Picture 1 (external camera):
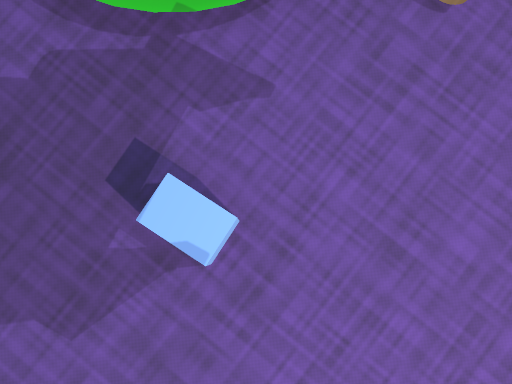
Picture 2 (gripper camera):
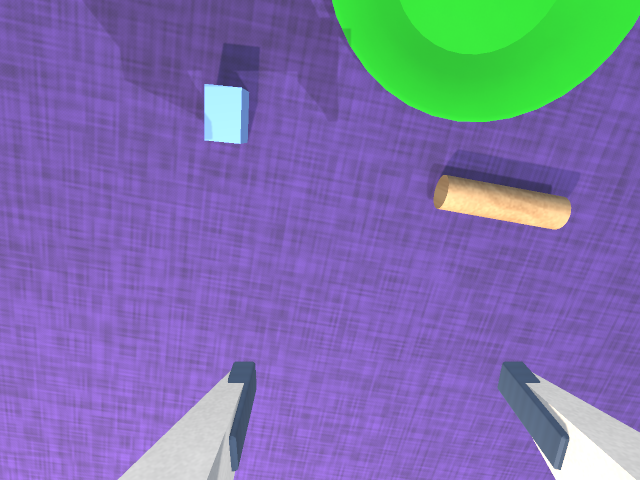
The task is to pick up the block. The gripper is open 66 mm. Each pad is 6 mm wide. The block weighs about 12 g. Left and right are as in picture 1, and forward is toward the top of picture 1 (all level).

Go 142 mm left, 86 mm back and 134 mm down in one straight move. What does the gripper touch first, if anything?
Nothing
